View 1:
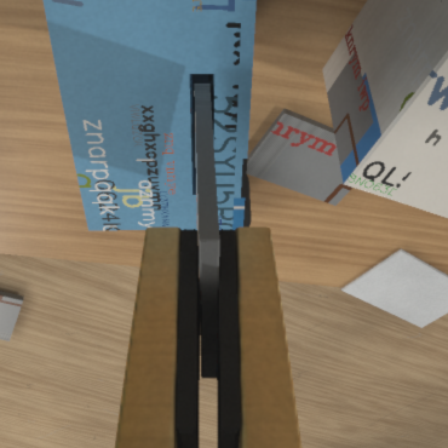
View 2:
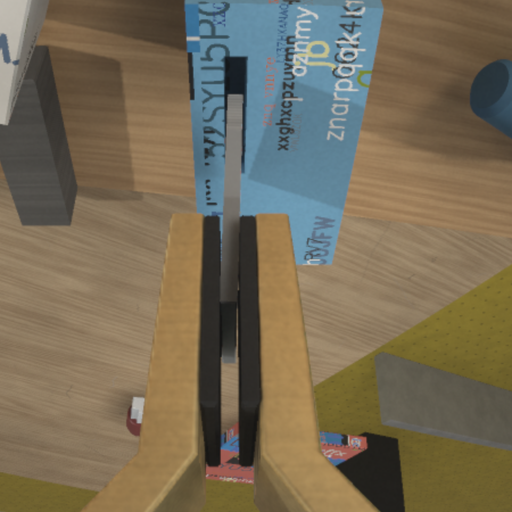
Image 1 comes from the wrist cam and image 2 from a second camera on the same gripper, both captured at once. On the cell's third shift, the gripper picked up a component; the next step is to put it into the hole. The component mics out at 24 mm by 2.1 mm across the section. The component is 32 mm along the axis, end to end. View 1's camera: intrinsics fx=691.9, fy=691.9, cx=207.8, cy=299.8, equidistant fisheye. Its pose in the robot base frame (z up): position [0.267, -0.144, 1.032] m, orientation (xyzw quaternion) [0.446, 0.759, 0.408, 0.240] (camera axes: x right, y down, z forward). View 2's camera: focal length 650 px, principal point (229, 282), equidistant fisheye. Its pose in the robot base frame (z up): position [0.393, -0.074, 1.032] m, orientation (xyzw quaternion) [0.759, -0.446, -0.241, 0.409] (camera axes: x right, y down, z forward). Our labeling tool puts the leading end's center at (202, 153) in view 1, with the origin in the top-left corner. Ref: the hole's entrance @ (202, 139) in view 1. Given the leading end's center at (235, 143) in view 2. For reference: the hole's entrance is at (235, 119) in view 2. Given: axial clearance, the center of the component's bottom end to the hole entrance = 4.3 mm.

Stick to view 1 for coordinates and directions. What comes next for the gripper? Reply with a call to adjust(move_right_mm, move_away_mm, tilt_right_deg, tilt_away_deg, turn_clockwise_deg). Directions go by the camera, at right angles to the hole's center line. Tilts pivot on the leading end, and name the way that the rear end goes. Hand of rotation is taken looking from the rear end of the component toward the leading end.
adjust(0.0, 1.2, -2, 9, 0)
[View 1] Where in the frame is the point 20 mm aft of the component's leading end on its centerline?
(206, 245)
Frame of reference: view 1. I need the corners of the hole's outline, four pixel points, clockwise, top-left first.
(189, 73), (214, 73), (213, 194), (192, 194)
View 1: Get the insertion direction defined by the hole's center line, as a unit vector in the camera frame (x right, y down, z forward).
[0.00, -0.83, 0.55]
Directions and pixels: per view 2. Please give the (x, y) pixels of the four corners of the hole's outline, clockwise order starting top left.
(223, 56), (247, 56), (244, 173), (224, 173)
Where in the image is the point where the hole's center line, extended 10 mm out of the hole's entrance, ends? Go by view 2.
(235, 164)
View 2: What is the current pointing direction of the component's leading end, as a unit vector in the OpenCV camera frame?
[0.03, -0.91, 0.41]
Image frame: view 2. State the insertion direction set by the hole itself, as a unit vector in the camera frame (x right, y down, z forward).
[0.00, -0.84, 0.55]
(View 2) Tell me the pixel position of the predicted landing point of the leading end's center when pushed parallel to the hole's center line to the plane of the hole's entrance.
(234, 125)
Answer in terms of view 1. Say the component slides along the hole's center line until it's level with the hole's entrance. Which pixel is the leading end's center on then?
(202, 133)
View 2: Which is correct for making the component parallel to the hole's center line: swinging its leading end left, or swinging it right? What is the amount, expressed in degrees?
1.8° left
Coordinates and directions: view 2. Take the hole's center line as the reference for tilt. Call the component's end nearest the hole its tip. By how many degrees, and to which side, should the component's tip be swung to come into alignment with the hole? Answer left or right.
1.8 degrees, left
